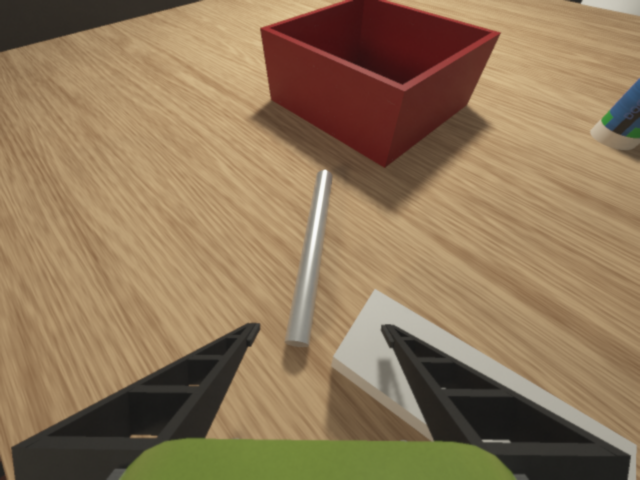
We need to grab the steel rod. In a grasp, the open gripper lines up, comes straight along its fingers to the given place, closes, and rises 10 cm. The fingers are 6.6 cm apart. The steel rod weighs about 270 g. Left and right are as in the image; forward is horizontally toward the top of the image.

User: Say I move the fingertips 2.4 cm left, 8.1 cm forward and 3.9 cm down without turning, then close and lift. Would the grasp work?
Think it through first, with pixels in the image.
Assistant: Open fingertips: (252, 242) and (330, 243)
Their height above the table: 0.6 cm
Way in: clear.
The fingers overlap it by 1.6 cm from their tips.
Width at the pads: 1.6 cm
Once gripped, the pads press on it head-on.
Weight: about 270 g
Center of mass: (313, 243)
The pads can hold that.
Answer: Yes
